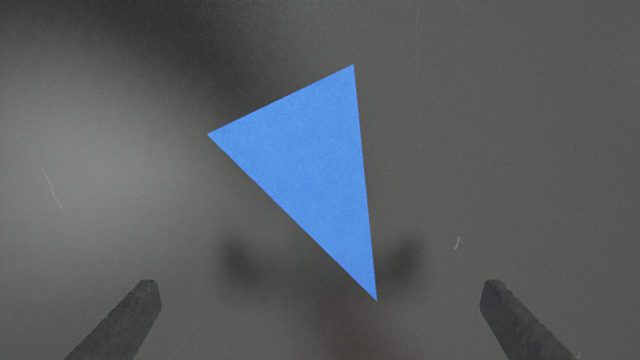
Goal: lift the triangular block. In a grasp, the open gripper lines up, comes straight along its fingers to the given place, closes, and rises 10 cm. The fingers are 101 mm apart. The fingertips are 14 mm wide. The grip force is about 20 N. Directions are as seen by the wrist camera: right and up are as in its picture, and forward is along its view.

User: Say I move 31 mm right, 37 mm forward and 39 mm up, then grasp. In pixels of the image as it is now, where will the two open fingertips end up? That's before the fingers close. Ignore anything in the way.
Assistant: [273, 173] and [515, 173]

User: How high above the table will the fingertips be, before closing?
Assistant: 8 mm

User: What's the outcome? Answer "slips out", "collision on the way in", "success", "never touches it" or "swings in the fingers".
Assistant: collision on the way in
